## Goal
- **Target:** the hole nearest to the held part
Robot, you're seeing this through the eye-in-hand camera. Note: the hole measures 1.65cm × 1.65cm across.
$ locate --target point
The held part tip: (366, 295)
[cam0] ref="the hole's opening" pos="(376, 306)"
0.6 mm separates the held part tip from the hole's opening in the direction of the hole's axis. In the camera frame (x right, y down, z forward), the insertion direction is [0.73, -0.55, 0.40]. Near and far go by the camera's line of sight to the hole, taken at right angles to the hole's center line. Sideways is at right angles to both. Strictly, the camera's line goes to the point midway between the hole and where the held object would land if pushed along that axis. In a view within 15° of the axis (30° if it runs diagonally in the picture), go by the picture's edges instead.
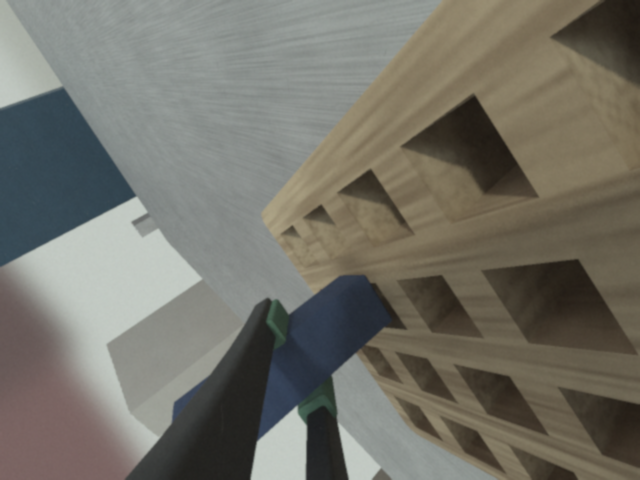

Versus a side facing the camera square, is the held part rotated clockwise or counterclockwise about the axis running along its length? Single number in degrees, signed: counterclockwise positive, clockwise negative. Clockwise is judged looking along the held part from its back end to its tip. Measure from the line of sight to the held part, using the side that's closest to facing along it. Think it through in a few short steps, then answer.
Across its tip, its midline runs from (354, 275) to (378, 314)
Square to the camera, that would run from (351, 276) to (381, 313)
So it's rolled about 20° clockwise
Answer: -20

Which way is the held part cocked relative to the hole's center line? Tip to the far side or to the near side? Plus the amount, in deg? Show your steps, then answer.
Tip at (366, 295)
30 mm back along its center line: (286, 361)
If it were straight, that would be at (289, 364)
The difference has a component of 0.5 px to the far side
At about 0.52 px/mm, that's 0.5 / 0.52 = 1.0 mm
Its back end leans asin(1.0 / 30) = 2° that way, so its tip points to the near side
Answer: Near side, 2°

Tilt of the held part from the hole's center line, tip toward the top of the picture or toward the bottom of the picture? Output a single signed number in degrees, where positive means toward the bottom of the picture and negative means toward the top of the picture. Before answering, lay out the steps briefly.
Tip at (366, 295)
30 mm back along its center line: (286, 361)
If it were straight, that would be at (289, 364)
The difference has a component of 4.5 px toward the top of the picture
At about 3.84 px/mm, that's 4.5 / 3.84 = 1.2 mm
Its back end leans asin(1.2 / 30) = 2° that way, so its tip points toward the bottom of the picture
Answer: +2

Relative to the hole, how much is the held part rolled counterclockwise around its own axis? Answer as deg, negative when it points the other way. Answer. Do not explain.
-3
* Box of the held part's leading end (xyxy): [343, 275, 391, 316]
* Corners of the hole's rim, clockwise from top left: (348, 285), (375, 282), (408, 330), (377, 326)
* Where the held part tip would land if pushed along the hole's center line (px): (367, 293)
